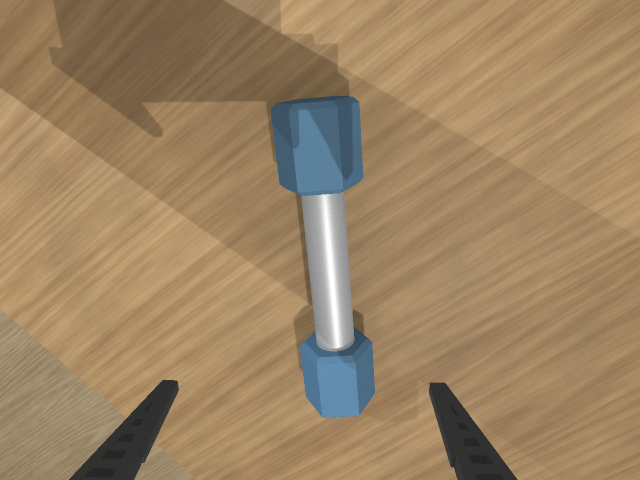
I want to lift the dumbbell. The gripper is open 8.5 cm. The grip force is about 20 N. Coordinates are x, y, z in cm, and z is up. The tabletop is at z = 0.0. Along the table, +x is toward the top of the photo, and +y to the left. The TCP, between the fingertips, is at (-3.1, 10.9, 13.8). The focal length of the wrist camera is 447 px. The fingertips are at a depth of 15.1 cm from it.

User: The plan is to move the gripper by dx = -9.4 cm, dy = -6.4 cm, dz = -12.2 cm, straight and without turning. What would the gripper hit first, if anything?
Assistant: The dumbbell

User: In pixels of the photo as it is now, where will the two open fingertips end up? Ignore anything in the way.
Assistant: (347, 379) and (476, 380)

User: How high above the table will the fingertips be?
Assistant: 1.6 cm

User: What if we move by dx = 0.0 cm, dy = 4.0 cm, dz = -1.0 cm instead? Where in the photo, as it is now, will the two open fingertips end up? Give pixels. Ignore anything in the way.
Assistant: (79, 364) and (312, 366)

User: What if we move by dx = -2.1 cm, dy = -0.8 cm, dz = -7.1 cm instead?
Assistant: (243, 326) and (412, 327)
